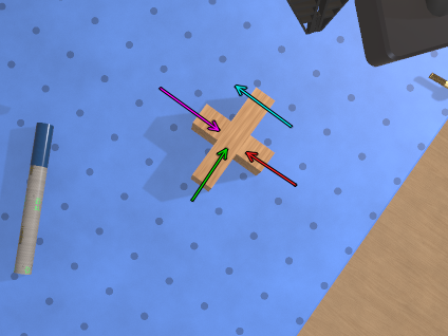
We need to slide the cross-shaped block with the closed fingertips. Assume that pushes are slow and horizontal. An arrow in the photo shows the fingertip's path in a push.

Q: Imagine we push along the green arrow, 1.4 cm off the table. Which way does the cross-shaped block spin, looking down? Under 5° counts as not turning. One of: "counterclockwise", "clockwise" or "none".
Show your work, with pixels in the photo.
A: The push goes from (192, 200) to (226, 149).
In the photo, it goes mostly up.
The center of mass is at (231, 140).
The push's line passes through the center of mass.
Pushing up, through the center of mass, slides it with almost no turn.
Answer: none
